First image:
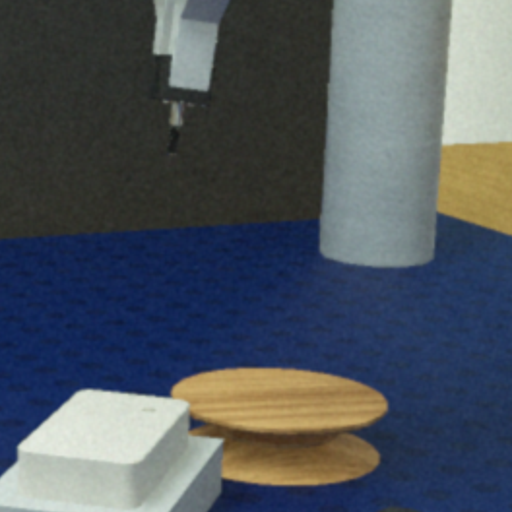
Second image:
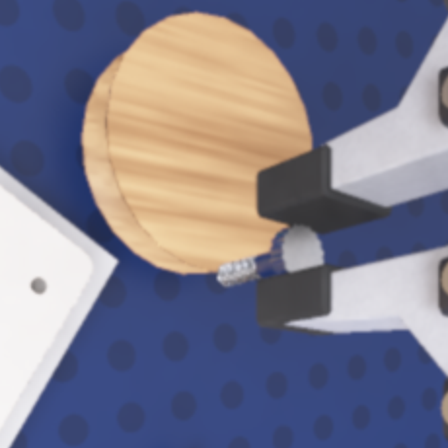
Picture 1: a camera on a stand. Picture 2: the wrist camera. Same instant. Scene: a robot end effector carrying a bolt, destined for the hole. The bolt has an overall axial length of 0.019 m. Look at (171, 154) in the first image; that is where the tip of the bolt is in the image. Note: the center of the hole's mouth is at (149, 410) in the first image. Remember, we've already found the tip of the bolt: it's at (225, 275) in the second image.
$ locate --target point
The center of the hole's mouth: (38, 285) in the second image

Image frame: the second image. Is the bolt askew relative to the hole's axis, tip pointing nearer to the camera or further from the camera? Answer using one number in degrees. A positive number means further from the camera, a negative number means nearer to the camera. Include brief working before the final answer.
If it were straight, the bolt would be seen about 34° from end-on
It's seen about 43° from end-on
Its back end leans 43 - 34 = 9° further from the camera, so its tip points nearer to the camera
Answer: -9
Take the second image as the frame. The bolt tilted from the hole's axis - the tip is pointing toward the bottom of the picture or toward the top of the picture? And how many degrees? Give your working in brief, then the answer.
Tip at (225, 275)
10 mm back along its center line: (265, 264)
If it were straight, that would be at (259, 269)
The difference has a component of 3.9 px toward the top of the picture
At about 6.16 px/mm, that's 3.9 / 6.16 = 0.6 mm
Its back end leans asin(0.6 / 10) = 3° that way, so its tip points toward the bottom of the picture
Answer: 3° down
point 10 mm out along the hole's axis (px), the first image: (150, 381)
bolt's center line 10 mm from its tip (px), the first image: (175, 122)
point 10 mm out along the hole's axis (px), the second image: (52, 282)
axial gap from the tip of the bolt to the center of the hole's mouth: 86.0 mm
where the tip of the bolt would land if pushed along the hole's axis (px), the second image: (48, 302)
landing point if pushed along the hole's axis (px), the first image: (160, 413)
